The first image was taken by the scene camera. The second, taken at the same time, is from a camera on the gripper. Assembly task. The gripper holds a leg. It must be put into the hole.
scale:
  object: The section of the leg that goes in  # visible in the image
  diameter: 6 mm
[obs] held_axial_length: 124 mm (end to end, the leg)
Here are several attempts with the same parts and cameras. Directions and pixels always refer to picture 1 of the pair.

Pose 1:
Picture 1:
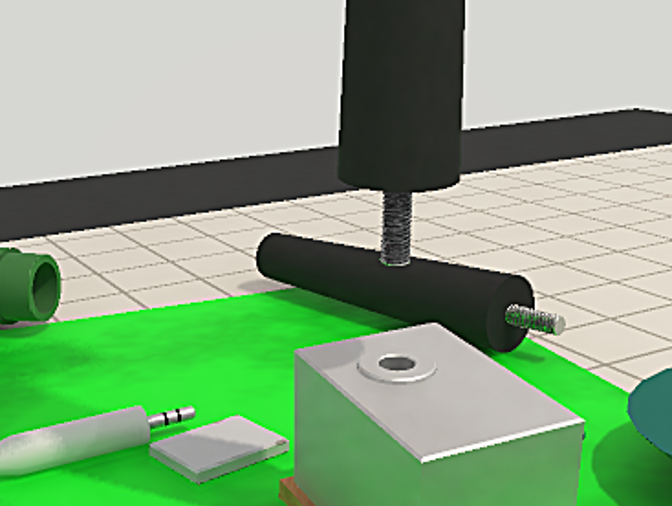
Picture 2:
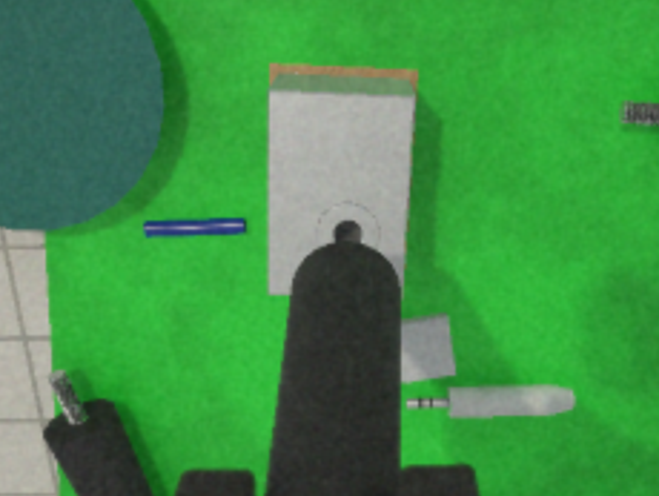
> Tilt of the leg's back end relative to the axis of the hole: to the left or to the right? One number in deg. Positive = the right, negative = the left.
0
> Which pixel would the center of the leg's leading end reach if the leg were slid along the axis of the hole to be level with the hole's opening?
(391, 359)
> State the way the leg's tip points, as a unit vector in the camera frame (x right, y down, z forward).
[-0.01, 0.93, 0.36]

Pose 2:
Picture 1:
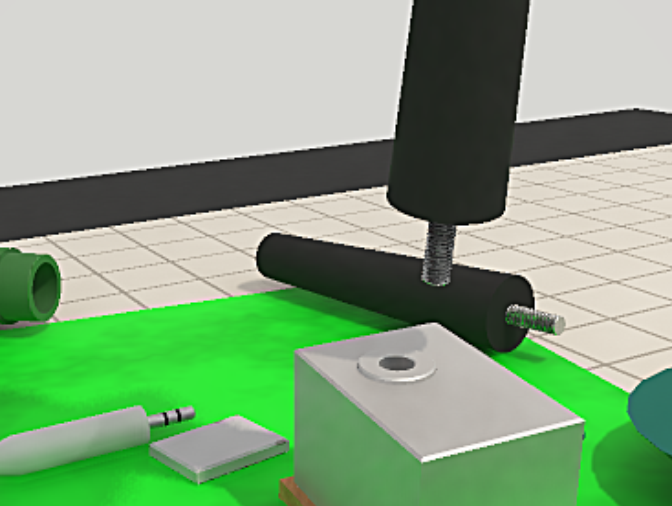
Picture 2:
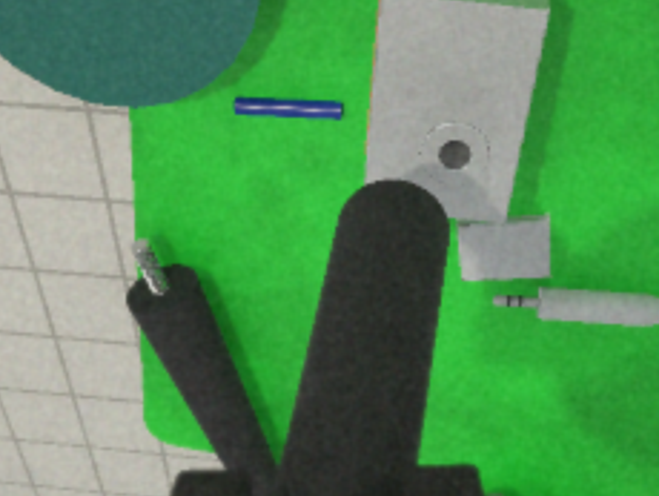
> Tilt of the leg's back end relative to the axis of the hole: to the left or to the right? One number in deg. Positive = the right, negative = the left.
+4
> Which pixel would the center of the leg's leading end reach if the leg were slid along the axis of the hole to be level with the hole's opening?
(432, 344)
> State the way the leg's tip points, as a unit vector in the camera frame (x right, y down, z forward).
[-0.07, 0.89, 0.45]

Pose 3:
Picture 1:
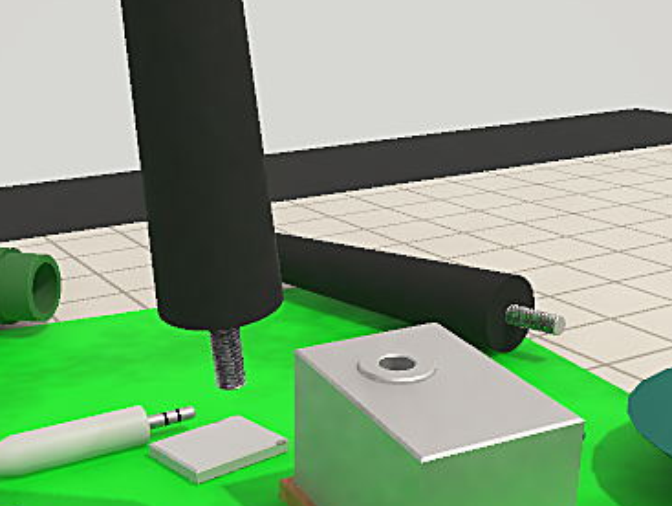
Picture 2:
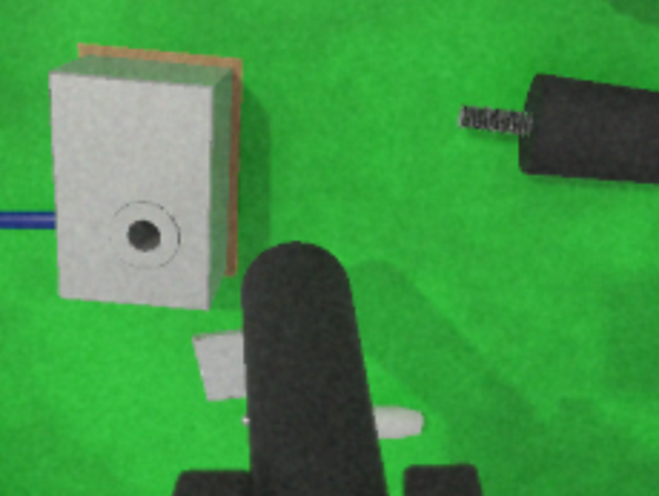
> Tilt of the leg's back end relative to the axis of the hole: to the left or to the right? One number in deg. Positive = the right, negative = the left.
-5
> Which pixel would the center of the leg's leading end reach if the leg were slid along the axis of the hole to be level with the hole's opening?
(231, 385)
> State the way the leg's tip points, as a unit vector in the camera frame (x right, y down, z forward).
[0.08, 0.91, 0.41]
